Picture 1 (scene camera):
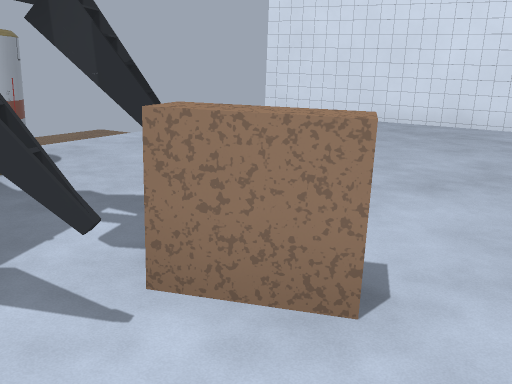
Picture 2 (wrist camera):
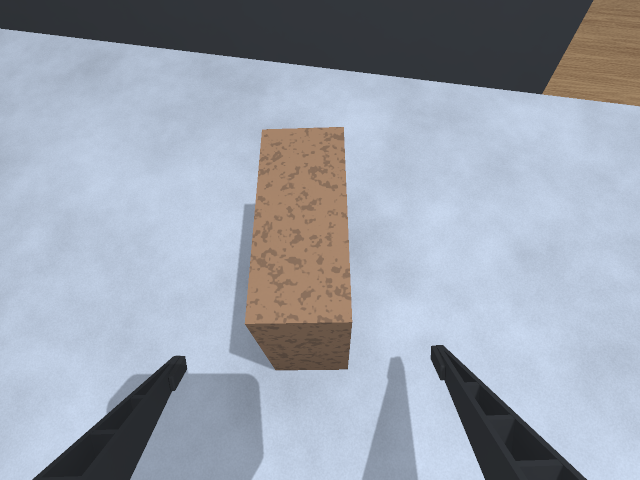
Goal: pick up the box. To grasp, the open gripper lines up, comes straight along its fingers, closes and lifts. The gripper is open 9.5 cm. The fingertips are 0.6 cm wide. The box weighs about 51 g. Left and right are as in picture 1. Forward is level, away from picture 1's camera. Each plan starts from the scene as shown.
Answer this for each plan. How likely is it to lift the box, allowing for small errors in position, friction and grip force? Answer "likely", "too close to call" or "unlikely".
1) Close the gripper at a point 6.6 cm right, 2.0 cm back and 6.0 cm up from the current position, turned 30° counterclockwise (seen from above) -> unlikely
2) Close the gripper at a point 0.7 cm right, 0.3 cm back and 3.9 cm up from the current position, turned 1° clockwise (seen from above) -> too close to call
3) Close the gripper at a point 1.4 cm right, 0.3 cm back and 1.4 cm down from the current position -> likely
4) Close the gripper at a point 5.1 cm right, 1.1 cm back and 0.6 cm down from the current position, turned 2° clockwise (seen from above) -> likely
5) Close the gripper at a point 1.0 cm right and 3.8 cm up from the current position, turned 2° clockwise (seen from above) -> unlikely
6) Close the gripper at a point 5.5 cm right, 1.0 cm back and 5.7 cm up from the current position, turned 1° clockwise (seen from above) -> unlikely
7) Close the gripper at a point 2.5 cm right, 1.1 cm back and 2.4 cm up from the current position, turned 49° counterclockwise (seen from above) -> unlikely
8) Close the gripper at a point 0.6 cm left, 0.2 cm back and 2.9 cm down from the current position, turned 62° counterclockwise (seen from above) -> unlikely
